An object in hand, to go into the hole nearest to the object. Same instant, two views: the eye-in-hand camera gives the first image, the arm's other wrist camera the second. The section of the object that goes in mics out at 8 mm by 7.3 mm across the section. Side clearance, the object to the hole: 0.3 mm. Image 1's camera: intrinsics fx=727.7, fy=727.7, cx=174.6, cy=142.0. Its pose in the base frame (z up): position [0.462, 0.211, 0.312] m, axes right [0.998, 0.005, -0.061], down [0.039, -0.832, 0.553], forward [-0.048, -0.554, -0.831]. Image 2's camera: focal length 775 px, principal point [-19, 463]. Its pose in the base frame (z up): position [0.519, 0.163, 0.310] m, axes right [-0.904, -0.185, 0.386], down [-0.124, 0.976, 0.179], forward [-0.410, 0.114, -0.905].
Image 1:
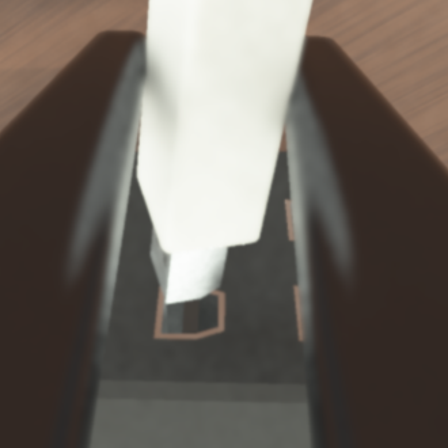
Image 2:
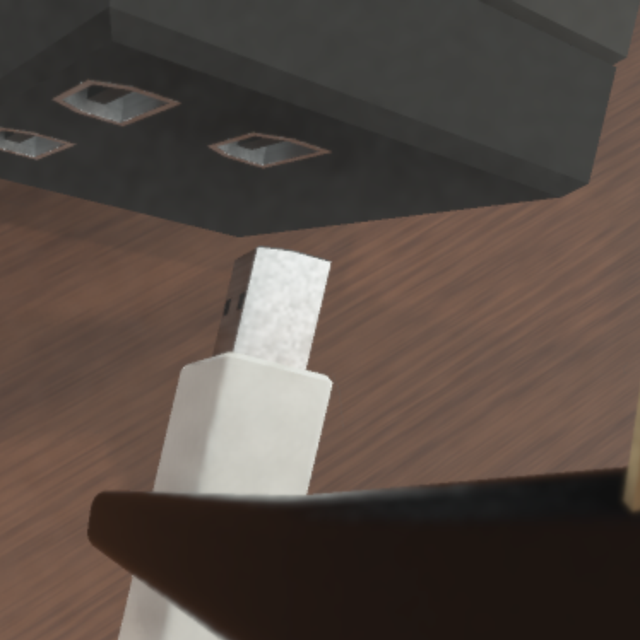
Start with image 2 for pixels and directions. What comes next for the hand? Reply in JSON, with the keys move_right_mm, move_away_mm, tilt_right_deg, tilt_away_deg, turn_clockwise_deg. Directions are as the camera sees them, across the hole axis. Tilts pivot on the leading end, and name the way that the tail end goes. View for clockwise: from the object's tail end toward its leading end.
{"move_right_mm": -3.6, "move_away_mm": 4.2, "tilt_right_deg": 3, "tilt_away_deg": 9, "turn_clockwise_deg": 19}
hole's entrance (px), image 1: [190, 310]
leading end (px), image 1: [185, 275]
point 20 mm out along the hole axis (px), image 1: [185, 200]
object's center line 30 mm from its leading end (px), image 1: [213, 80]
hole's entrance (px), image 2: [263, 149]
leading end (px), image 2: [278, 260]
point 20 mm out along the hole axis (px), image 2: [230, 332]
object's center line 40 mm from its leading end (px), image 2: [192, 628]
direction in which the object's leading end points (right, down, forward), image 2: [0.23, -0.97, 0.00]
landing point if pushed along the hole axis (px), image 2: [301, 139]
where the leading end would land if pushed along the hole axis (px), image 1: [189, 341]

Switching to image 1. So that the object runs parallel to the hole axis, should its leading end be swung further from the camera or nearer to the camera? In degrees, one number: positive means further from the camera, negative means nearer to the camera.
-6

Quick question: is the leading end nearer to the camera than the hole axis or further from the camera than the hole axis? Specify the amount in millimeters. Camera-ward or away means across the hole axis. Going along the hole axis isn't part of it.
nearer, 5.5 mm
